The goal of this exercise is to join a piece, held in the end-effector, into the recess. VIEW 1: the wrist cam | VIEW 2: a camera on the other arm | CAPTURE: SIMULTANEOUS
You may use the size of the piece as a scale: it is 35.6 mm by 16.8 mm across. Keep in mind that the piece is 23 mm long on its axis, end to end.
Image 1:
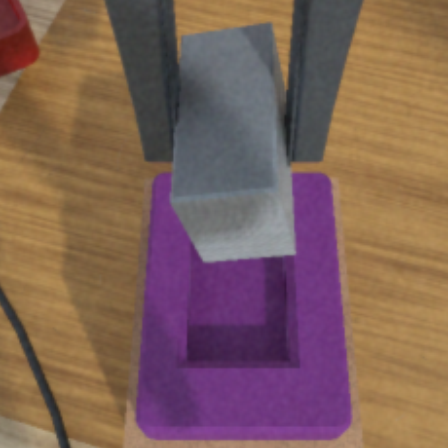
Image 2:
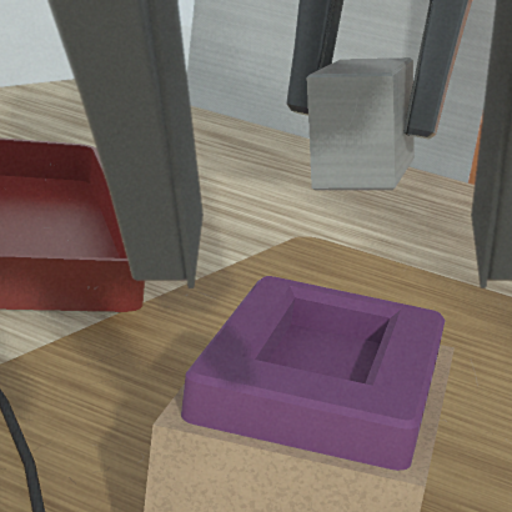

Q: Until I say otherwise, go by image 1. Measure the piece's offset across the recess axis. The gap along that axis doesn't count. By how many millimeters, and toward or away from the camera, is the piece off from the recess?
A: 5.2 mm away from the camera.
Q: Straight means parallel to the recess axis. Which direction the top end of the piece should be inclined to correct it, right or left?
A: It should be inclined to the right.
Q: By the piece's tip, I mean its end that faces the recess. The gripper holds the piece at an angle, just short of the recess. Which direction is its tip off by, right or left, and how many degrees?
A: Right, 12 degrees
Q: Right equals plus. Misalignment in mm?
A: 1.9 mm
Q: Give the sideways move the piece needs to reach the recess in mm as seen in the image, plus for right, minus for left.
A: -1.9 mm
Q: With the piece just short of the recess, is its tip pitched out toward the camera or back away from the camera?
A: Out toward the camera
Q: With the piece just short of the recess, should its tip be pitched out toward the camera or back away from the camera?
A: Back away from the camera
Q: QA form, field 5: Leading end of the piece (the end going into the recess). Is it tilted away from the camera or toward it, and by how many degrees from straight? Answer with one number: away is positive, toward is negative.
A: -2°
